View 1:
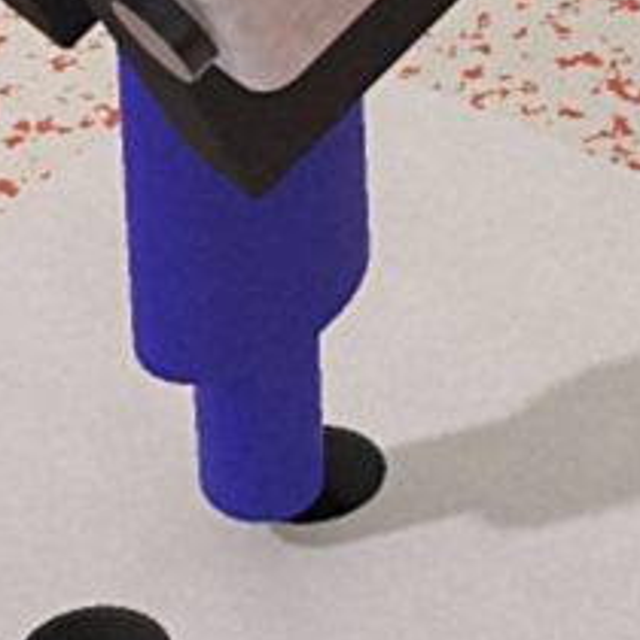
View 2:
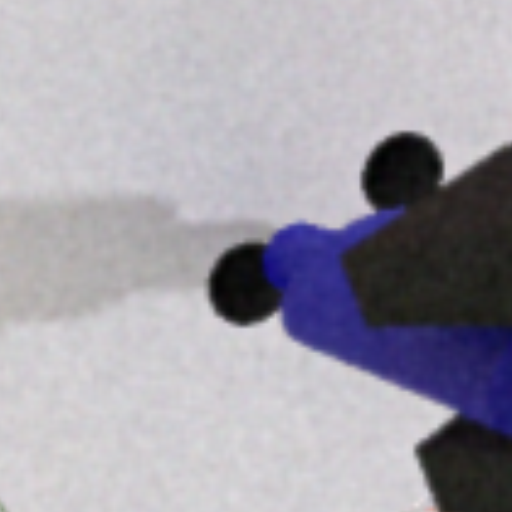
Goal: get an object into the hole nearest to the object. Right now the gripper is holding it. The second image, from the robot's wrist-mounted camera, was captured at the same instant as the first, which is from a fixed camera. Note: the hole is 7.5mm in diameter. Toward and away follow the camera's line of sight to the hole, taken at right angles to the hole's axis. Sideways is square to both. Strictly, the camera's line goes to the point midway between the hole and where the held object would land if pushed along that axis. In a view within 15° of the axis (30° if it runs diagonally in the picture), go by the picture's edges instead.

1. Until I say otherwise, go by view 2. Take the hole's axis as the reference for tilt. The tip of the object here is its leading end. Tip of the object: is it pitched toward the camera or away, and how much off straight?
Away, 4.9°
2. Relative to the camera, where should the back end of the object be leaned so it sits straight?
Away from the camera
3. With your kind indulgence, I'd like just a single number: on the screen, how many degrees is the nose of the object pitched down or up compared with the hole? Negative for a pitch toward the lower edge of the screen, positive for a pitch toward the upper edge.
-3.8°
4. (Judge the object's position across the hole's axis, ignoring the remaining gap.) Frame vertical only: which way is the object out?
Toward the top
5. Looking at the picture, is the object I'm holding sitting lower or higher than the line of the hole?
higher
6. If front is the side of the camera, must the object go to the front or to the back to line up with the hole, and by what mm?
To the front, 1.2 mm.
